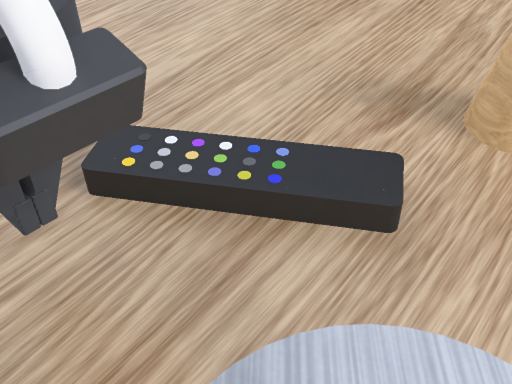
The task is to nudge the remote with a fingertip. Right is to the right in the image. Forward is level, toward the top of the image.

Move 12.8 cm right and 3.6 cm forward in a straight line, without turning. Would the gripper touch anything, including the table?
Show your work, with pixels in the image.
Path of the gripper's tip: [30, 216] to [311, 163]
Height above the table: 3.1 cm to 3.1 cm
Nothing is in the way.
Answer: No
